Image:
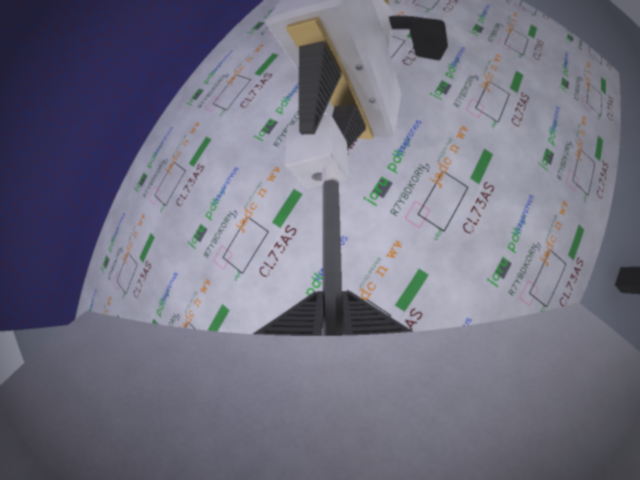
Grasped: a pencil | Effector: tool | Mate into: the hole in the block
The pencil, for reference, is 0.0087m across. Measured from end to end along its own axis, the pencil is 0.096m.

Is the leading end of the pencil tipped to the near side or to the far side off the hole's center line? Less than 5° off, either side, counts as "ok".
ok

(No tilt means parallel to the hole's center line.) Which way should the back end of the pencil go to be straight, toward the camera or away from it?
Away from the camera, by 4°.

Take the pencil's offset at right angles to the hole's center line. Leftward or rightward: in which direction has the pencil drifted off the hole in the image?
Rightward

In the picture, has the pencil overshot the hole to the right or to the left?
It has overshot to the right.

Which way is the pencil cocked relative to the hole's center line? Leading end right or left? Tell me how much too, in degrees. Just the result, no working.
1° right

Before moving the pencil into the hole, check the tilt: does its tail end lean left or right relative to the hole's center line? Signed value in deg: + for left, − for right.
1

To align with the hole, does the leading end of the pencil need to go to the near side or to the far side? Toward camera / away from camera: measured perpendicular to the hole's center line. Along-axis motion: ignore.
far side

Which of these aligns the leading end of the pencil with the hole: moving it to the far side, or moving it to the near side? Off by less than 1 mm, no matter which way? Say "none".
far side

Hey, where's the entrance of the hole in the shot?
[319, 176]

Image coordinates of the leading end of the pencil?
[330, 169]

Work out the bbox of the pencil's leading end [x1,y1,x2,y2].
[323, 165, 336, 172]

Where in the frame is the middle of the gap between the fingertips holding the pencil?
[332, 300]

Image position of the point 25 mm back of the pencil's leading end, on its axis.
[331, 210]

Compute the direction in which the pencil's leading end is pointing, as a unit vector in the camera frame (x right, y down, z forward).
[0.00, -0.93, 0.38]

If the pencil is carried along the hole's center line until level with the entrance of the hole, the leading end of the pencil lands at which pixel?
[329, 156]
